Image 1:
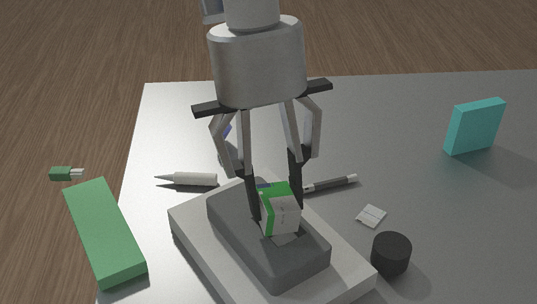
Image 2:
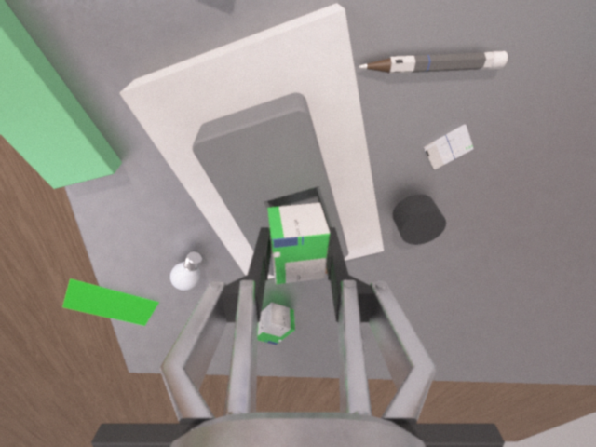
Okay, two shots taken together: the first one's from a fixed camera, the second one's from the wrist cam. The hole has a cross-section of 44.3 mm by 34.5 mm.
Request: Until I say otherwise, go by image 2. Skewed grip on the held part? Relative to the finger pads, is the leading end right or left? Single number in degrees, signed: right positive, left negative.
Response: -9
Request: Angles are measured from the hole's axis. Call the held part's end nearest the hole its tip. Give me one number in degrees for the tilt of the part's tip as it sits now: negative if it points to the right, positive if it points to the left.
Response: +5°
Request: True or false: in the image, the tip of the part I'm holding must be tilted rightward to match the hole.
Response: True
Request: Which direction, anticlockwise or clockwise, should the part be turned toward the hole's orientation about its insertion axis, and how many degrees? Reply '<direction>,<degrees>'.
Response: anticlockwise,17
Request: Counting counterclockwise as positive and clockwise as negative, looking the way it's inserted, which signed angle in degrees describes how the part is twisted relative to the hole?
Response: -17°
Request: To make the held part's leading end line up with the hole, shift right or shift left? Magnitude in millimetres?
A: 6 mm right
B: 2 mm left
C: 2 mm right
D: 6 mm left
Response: A
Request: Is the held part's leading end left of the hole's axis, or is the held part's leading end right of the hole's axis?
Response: left
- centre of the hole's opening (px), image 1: (280, 224)
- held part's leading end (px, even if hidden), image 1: (274, 218)
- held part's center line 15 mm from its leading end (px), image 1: (276, 207)
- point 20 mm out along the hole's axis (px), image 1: (280, 210)
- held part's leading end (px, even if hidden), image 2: (293, 228)
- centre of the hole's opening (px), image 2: (301, 220)
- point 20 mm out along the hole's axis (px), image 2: (303, 240)
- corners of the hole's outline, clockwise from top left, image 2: (267, 203), (316, 189), (331, 235), (287, 246)
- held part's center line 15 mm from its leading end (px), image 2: (297, 245)
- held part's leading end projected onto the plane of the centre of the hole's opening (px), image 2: (293, 219)
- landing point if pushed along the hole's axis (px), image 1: (274, 225)
